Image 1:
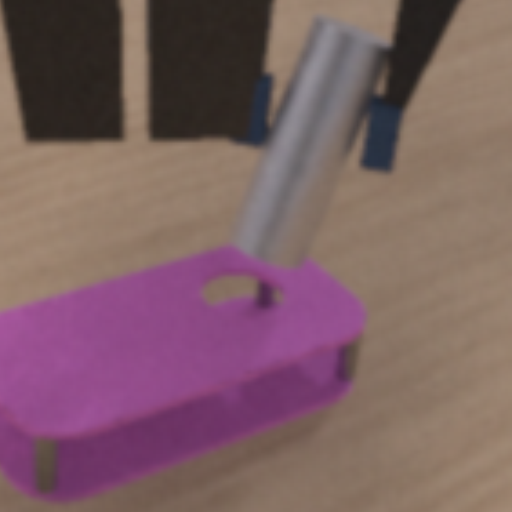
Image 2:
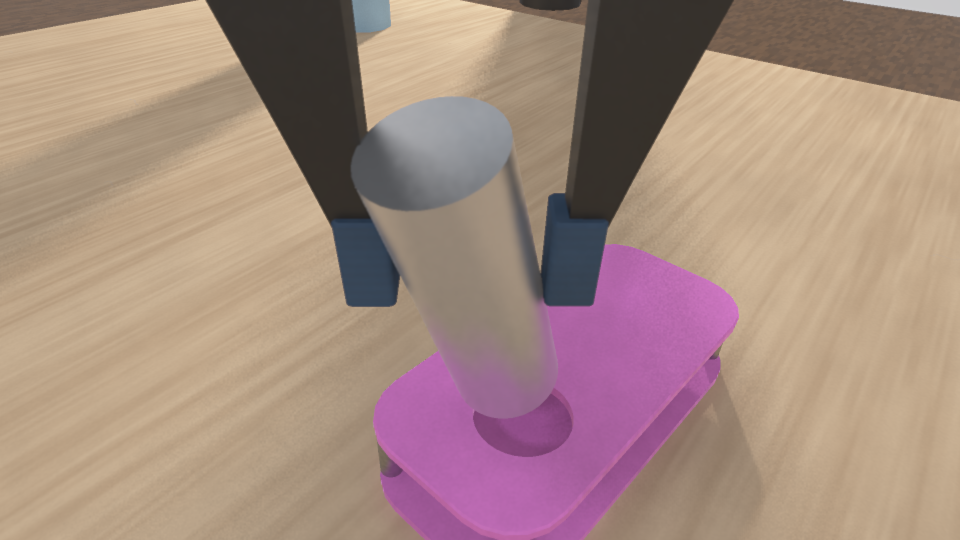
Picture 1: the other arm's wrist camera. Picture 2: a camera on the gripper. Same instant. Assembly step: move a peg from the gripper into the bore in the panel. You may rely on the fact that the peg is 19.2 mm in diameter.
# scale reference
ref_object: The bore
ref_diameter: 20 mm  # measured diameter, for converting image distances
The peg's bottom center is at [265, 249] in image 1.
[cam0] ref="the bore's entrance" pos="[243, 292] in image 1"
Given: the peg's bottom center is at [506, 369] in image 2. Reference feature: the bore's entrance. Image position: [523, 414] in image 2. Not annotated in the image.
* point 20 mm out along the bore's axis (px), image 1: [252, 219]
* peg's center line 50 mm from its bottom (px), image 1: [347, 48]
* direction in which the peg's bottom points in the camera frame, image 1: [-0.33, 0.88, 0.35]
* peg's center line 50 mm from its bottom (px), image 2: [439, 175]
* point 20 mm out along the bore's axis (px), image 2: [529, 340]
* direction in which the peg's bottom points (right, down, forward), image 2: [0.20, 0.60, 0.78]
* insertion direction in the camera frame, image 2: [-0.02, 0.81, 0.59]
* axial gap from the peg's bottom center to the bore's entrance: 13 mm
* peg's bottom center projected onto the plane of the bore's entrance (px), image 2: [503, 415]
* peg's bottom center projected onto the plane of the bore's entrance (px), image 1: [259, 294]

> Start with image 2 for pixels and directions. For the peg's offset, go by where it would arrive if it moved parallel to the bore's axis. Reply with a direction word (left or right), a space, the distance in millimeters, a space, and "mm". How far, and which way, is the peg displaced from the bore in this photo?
left 4 mm

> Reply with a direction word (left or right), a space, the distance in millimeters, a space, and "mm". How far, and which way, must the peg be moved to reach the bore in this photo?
right 4 mm

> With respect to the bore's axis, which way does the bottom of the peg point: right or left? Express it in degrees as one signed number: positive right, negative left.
11

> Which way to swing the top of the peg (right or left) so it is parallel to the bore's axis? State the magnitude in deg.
right, 11°

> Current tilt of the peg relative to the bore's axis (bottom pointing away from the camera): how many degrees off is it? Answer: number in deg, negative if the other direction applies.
18

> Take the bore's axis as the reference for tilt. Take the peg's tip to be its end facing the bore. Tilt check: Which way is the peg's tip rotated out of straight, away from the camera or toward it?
The tip is rotated 18° away from the camera.

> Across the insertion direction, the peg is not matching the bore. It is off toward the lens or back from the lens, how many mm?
Toward the lens, 1 mm.

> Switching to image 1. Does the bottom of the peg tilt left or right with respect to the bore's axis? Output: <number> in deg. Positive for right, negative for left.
-14

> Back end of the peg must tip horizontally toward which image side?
Left

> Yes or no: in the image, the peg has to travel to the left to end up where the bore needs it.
Yes
